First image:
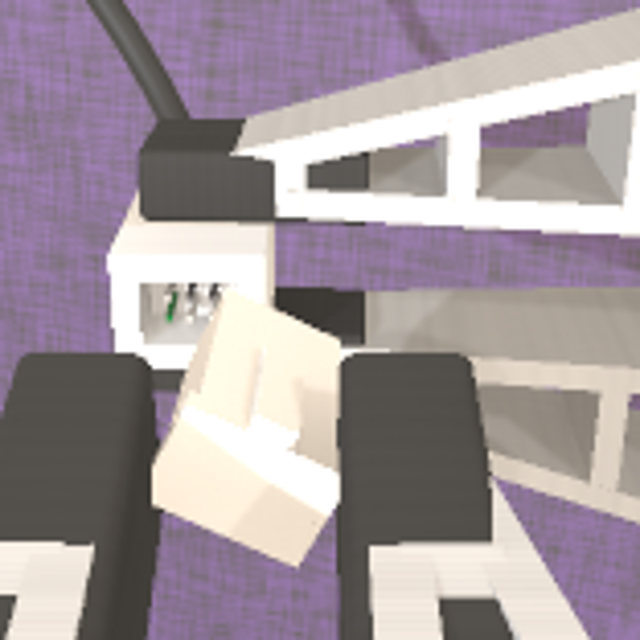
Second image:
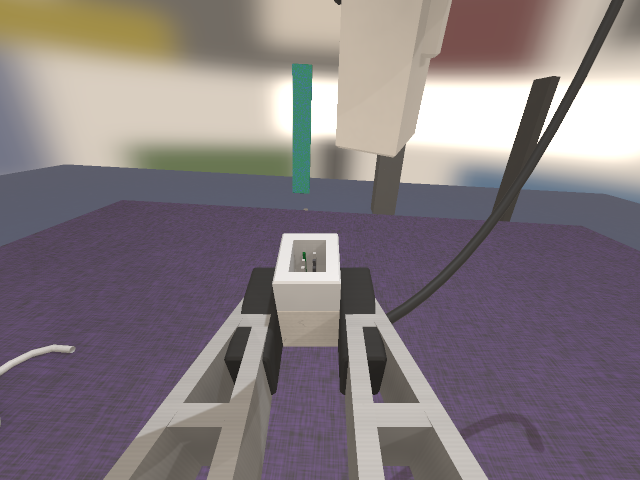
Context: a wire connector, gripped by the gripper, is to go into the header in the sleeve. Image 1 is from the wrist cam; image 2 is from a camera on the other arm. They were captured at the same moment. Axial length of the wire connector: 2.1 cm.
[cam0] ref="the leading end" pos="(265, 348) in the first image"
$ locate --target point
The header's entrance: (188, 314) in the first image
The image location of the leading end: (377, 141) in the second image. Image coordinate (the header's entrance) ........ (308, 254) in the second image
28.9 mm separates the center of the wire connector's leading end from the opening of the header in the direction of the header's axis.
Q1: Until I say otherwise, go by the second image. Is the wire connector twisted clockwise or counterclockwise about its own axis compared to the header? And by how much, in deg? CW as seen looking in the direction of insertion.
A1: 27° clockwise
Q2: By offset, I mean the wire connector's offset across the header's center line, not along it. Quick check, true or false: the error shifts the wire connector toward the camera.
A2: True
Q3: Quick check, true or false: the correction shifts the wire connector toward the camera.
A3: False
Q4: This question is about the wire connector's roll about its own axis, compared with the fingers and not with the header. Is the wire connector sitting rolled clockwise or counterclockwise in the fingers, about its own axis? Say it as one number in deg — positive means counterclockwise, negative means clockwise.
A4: -27
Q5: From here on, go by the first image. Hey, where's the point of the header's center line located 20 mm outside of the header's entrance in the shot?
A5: (164, 405)
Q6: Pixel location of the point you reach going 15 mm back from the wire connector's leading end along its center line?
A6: (250, 442)
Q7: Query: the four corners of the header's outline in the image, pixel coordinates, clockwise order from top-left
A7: (137, 281), (237, 282), (238, 347), (141, 346)
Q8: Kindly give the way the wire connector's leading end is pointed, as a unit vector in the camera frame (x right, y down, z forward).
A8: [0.04, -0.37, 0.93]
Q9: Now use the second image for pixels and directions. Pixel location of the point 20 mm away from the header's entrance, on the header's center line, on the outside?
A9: (304, 172)
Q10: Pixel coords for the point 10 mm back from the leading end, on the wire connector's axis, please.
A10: (389, 48)
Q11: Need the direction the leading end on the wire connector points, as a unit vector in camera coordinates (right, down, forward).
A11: [-0.02, 0.79, 0.61]
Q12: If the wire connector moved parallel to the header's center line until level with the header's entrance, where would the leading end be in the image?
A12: (360, 288)
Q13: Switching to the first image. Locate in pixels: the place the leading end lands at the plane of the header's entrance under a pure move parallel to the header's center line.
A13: (278, 224)
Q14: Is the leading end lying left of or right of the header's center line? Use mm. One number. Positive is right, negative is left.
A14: 7.8
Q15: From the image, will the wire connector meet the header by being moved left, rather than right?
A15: Yes
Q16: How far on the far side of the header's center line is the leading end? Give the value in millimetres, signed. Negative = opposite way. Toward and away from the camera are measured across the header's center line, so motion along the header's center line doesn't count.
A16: -12.6
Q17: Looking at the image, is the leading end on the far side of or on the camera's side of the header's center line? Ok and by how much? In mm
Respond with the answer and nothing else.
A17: 12.6 mm to the camera's side
